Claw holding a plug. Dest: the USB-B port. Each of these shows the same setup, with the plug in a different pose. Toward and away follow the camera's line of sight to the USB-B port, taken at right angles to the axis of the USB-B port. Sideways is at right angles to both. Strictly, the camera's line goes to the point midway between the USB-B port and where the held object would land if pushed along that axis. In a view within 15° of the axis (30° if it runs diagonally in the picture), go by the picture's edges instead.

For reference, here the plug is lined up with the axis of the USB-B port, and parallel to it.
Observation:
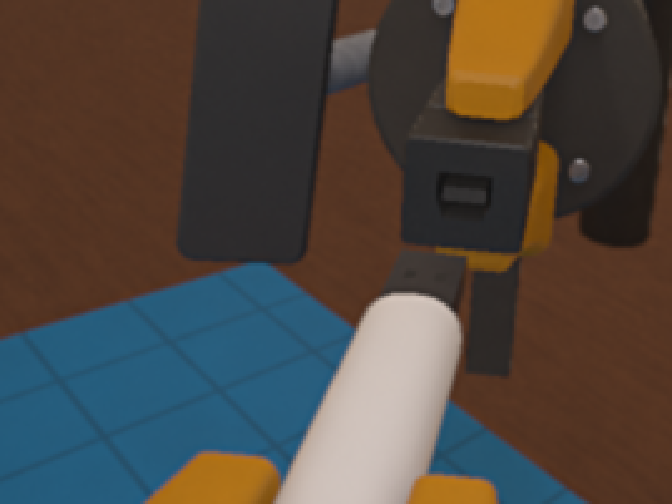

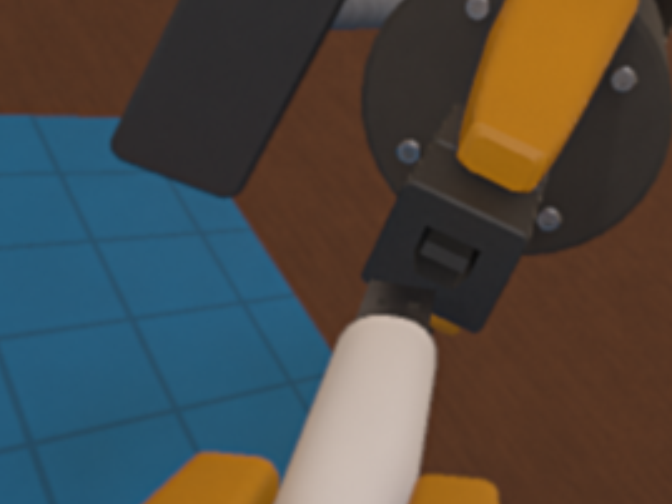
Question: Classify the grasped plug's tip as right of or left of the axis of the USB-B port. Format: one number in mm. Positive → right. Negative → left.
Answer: -2.3
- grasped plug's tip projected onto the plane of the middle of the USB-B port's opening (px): (422, 264)

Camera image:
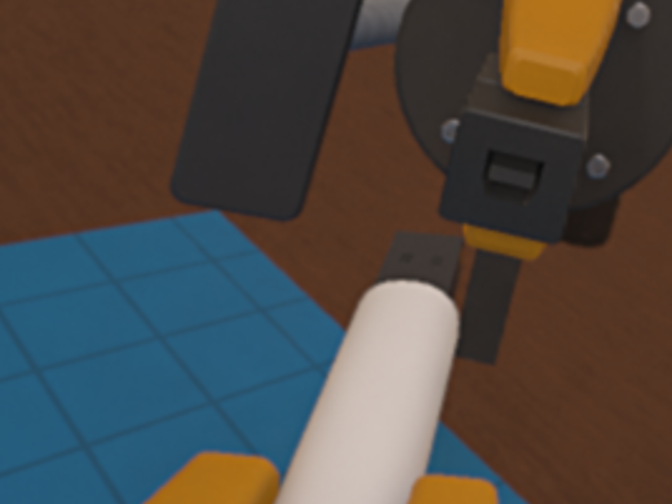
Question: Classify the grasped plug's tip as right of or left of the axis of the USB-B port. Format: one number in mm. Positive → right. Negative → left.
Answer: -6.8
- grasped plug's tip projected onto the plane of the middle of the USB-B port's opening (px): (457, 189)

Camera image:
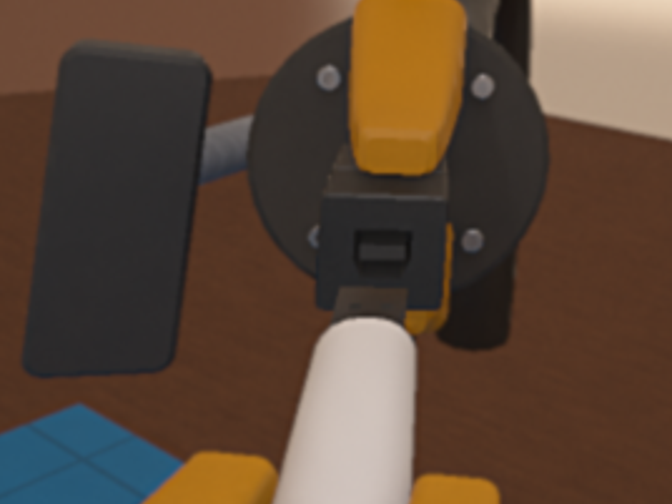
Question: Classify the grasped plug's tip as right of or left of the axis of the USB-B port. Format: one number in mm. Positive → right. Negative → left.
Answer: -0.1
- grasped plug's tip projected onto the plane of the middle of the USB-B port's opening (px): (381, 254)

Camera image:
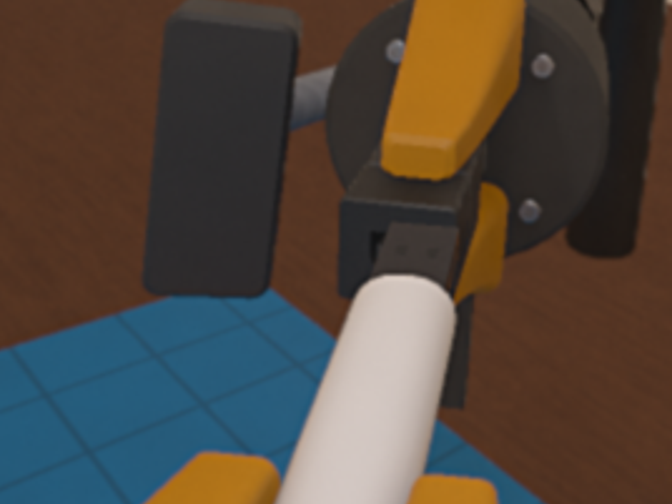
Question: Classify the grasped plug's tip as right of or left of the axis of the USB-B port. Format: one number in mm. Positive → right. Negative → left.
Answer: 3.2
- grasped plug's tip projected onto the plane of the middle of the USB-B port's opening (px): (461, 163)
